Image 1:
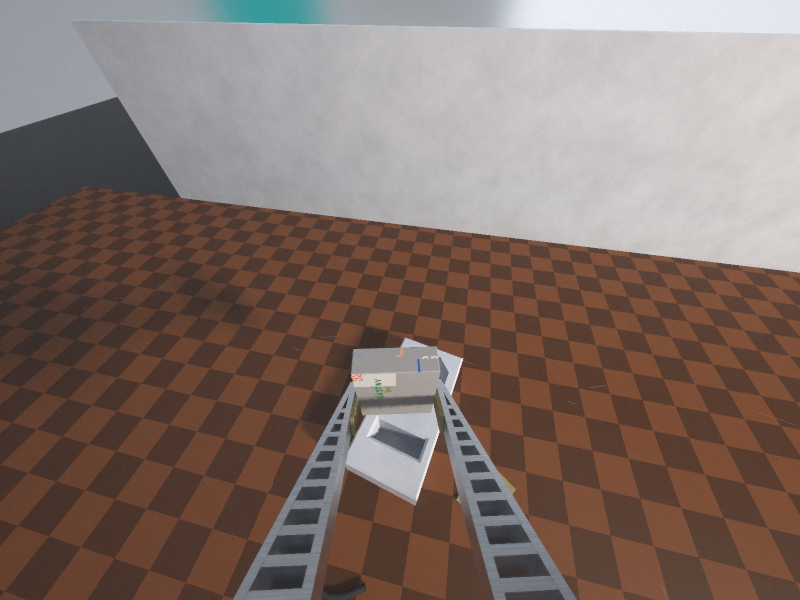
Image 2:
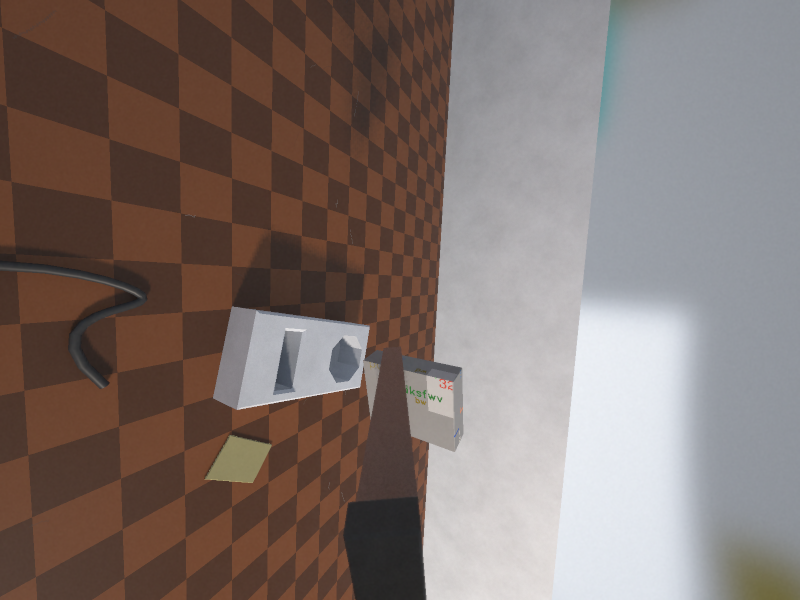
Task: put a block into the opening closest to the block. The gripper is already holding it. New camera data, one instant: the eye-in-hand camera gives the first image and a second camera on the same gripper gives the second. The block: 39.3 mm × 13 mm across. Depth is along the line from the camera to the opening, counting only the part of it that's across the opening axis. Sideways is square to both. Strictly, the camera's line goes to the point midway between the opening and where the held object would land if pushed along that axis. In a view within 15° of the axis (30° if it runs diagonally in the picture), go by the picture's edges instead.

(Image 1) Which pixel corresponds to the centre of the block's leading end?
(396, 403)
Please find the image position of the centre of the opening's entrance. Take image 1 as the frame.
(397, 437)
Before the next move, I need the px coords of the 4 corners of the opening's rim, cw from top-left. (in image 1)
(378, 417), (425, 439), (418, 459), (369, 435)
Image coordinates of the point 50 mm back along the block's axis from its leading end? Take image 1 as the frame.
(395, 360)
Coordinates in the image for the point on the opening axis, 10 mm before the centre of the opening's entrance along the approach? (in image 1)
(397, 433)
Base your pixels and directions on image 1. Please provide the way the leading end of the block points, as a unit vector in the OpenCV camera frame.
[0.00, 0.66, 0.75]
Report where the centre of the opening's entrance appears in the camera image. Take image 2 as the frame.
(290, 360)
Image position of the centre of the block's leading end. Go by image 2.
(373, 385)
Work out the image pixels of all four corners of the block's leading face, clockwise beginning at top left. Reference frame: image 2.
(362, 360), (376, 349), (382, 407), (370, 421)
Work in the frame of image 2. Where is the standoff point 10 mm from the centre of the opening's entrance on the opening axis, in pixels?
(300, 363)
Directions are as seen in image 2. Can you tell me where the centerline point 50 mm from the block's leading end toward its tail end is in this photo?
(457, 409)
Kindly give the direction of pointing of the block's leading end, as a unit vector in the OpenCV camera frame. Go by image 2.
[-0.86, -0.08, 0.50]
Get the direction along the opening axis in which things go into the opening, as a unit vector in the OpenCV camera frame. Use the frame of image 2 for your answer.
[-0.86, -0.08, 0.50]
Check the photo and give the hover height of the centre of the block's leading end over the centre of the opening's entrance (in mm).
73 mm
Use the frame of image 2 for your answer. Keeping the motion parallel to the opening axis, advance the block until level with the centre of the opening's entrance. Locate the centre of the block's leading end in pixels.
(289, 361)
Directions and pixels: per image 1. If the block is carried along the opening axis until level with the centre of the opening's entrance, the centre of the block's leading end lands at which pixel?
(397, 439)
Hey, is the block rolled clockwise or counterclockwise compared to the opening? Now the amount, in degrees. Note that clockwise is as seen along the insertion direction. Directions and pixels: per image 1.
Counterclockwise, 26°
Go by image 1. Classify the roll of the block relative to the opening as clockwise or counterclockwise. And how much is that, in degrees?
Counterclockwise, 26°
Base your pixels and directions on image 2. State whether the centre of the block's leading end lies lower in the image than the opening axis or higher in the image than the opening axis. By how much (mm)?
Lower, 1 mm
